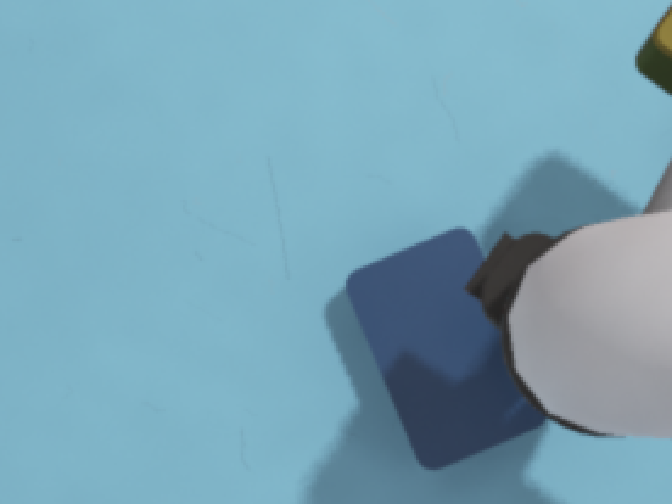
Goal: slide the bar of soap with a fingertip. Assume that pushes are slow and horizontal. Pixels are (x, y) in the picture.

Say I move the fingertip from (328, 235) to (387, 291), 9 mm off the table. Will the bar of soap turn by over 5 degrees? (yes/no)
no
